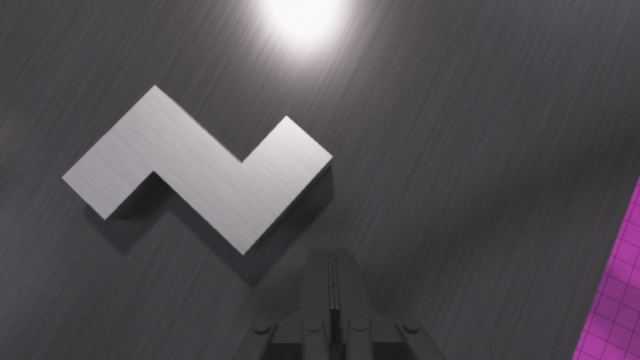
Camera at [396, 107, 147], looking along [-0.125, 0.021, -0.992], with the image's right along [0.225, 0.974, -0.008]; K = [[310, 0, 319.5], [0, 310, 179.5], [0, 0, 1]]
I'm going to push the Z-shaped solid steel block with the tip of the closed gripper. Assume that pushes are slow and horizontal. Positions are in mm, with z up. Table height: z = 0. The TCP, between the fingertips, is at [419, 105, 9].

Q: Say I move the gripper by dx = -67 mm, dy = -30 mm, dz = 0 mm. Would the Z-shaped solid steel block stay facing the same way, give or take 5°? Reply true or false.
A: false

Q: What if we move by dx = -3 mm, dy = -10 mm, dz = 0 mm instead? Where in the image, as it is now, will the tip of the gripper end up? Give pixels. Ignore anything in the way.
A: [306, 268]
